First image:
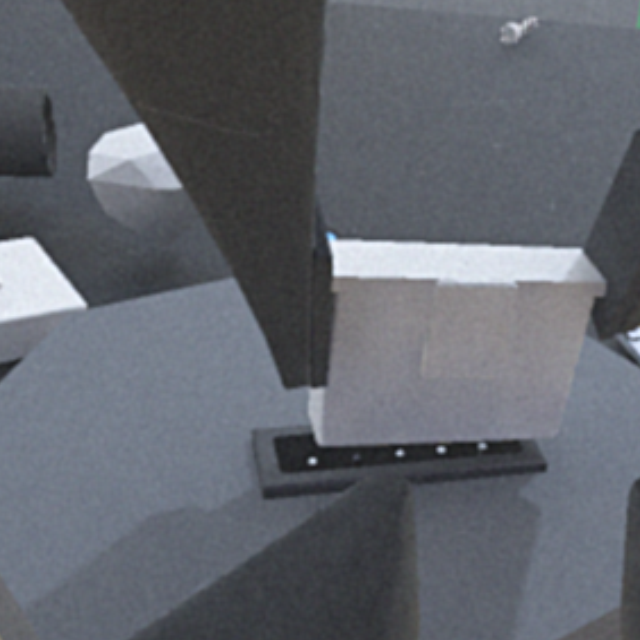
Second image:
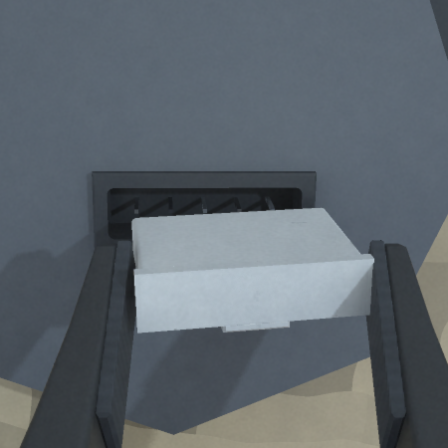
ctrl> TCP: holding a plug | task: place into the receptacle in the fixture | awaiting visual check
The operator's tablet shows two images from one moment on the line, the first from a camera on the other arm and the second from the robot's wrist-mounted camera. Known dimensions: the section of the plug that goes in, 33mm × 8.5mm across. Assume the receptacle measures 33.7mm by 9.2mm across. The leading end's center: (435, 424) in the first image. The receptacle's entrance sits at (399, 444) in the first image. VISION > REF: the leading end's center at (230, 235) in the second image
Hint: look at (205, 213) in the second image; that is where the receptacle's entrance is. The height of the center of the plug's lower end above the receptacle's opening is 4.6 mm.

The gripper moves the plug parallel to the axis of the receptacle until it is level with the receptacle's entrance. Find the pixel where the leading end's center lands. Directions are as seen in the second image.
(228, 227)
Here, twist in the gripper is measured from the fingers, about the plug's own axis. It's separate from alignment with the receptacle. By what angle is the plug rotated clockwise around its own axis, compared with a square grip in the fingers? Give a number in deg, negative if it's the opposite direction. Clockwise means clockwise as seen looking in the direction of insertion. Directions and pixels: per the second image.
0
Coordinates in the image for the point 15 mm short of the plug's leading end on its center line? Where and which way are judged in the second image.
(245, 270)
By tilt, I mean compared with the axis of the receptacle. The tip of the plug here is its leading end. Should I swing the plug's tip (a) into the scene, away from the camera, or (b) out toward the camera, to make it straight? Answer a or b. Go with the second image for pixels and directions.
a
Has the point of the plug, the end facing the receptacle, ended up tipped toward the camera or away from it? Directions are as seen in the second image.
Toward the camera
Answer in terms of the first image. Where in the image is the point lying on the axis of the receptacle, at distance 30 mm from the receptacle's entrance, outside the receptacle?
(411, 241)
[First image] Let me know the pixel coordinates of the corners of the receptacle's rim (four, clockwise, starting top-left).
(271, 436), (506, 416), (525, 452), (280, 475)
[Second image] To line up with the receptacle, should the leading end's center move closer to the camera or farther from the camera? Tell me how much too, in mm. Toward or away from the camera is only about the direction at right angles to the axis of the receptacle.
3 mm closer
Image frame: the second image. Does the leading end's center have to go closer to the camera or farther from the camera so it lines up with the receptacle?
Closer
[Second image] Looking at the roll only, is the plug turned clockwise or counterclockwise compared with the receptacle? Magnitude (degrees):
1° counterclockwise
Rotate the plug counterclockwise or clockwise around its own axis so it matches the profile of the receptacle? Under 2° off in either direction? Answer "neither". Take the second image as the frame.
neither
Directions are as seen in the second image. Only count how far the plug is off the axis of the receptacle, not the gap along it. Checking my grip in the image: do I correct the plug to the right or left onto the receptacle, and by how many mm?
Left, 3 mm
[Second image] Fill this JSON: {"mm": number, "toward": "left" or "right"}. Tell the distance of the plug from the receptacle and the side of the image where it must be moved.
{"mm": 3, "toward": "left"}
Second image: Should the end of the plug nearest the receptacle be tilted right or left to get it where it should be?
right
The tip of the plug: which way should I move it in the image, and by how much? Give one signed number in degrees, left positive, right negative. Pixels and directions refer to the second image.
-4°
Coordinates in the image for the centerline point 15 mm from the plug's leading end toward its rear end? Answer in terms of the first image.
(453, 328)
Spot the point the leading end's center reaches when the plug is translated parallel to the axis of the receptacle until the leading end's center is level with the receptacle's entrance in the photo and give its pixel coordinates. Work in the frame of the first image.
(432, 452)
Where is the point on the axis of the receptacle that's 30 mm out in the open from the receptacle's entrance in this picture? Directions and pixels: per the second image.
(216, 273)
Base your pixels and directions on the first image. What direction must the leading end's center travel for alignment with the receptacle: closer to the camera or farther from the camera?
Farther
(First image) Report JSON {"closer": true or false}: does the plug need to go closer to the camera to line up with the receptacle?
{"closer": false}
